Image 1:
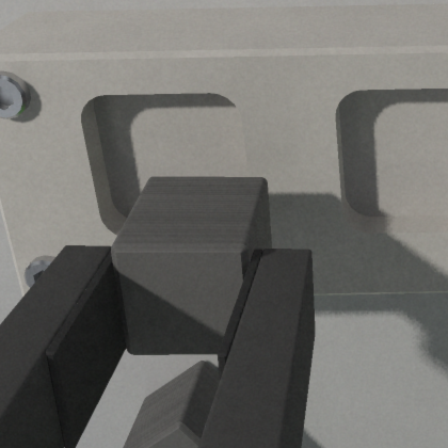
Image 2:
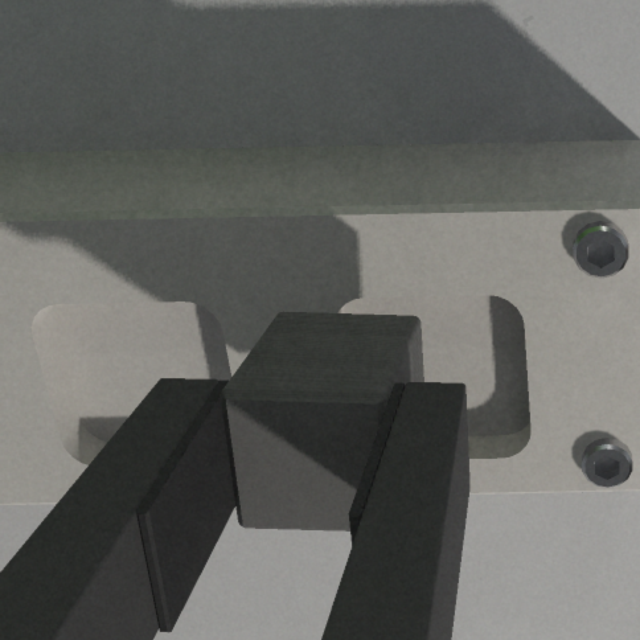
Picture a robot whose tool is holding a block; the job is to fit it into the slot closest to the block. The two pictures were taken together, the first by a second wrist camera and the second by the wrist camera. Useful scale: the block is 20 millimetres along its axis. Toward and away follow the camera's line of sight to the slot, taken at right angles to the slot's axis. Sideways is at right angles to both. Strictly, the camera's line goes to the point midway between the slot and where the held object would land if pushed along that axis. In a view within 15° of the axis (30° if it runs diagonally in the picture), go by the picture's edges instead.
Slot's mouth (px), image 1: (169, 168)
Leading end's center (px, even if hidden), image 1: (213, 226)
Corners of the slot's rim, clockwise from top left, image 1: (75, 95), (238, 92), (255, 235), (104, 239)
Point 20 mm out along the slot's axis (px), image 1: (130, 230)
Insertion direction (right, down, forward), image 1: [-0.02, -0.44, 0.90]
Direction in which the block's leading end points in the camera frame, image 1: [-0.05, -0.46, 0.88]
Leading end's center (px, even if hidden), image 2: (355, 375)
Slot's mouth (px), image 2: (435, 381)
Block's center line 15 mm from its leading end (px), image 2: (322, 439)
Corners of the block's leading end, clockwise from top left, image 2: (285, 315), (415, 319), (421, 432), (297, 428)
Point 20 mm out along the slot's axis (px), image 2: (410, 468)
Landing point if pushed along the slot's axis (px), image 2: (368, 343)
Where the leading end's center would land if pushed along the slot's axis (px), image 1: (225, 200)
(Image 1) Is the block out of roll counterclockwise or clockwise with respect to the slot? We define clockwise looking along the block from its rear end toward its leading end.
Clockwise
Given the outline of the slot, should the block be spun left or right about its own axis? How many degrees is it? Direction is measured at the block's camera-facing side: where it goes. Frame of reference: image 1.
2 degrees left
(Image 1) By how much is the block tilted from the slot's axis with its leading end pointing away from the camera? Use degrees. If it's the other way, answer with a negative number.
0
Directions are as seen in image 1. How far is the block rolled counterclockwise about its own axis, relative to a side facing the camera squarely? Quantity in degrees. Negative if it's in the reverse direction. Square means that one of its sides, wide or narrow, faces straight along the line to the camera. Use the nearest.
22
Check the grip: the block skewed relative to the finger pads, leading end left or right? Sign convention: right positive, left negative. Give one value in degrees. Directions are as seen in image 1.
-2
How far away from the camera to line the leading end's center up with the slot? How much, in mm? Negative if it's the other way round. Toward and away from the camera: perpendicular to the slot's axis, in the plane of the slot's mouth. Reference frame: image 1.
-0.6
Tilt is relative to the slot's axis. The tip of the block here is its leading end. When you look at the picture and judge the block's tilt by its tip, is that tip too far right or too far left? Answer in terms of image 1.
The tip is too far left.
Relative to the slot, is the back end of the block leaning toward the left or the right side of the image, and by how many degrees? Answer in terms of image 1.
Toward the right side, 2 degrees
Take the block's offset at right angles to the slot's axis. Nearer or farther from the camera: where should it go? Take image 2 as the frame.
farther
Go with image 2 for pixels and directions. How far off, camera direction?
2.1 mm too close to the camera.
